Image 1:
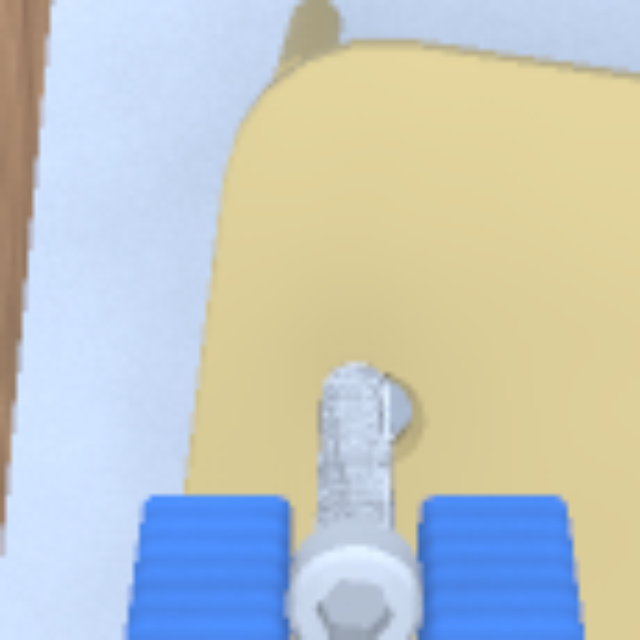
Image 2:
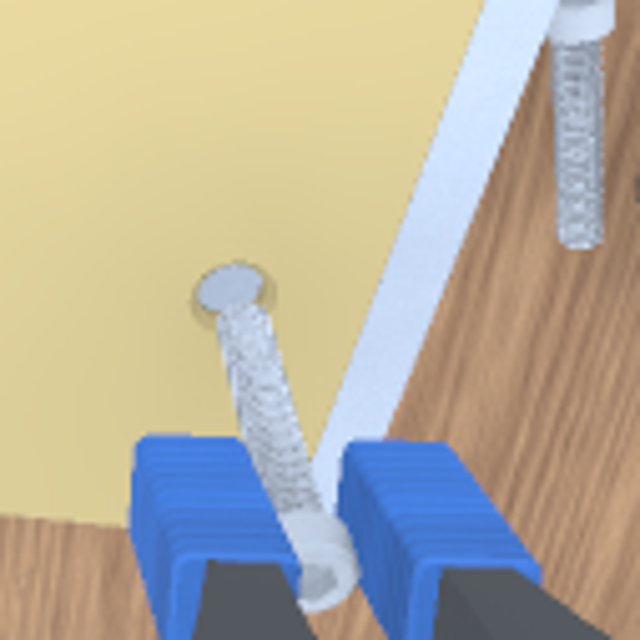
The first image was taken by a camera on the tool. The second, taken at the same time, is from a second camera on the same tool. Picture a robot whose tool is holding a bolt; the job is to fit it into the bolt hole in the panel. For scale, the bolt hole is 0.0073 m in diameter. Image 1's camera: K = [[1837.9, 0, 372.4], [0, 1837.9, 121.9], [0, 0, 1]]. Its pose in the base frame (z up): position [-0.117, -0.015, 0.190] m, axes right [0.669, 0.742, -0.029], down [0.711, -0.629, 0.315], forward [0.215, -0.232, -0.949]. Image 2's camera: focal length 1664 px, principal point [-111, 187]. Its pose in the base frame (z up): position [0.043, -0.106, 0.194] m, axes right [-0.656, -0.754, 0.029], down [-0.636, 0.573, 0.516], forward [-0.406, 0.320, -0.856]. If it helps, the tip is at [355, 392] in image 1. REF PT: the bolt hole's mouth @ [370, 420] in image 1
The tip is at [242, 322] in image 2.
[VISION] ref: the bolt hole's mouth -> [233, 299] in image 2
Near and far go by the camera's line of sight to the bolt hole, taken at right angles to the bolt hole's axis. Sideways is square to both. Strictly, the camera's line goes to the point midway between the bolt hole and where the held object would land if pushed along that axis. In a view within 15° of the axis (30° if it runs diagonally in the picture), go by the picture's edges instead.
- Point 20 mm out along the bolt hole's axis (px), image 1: [362, 540]
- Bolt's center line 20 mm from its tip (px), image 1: [355, 496]
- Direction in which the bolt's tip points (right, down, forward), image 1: [-0.01, -0.26, 0.97]
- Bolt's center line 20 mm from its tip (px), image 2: [275, 449]
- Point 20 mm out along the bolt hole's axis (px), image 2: [275, 415]
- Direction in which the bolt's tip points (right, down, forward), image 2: [0.01, -0.57, 0.82]
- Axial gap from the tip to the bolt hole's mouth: 0.3 mm
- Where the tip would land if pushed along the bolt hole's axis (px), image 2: [241, 320]
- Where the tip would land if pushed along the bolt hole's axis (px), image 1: [355, 391]
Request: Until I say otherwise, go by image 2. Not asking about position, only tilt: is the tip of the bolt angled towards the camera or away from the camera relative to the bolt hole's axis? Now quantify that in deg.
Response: 2.4° towards
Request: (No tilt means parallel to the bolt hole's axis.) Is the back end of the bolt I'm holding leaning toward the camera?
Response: No.
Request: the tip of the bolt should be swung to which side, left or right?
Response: left
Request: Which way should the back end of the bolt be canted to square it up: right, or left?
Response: It should be canted right.
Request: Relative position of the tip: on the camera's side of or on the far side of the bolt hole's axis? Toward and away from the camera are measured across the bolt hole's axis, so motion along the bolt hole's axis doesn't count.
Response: Far side
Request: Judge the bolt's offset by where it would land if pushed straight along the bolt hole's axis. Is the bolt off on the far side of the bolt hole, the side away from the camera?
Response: Yes
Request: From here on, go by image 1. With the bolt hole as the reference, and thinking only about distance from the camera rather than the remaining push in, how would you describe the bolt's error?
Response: Closer to the camera than the target
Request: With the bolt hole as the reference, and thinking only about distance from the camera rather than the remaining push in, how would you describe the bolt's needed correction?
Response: Further from the camera
